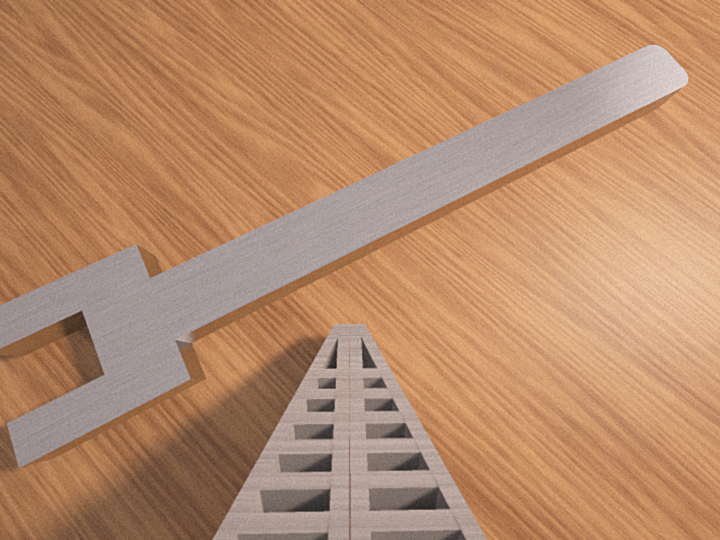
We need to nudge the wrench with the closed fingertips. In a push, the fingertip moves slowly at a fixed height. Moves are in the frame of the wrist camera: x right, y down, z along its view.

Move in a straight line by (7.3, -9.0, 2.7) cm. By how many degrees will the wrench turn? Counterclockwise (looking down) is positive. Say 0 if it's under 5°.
10

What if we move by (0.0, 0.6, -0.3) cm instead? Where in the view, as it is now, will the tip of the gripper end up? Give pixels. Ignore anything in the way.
(349, 360)

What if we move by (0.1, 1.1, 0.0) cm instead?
(353, 372)
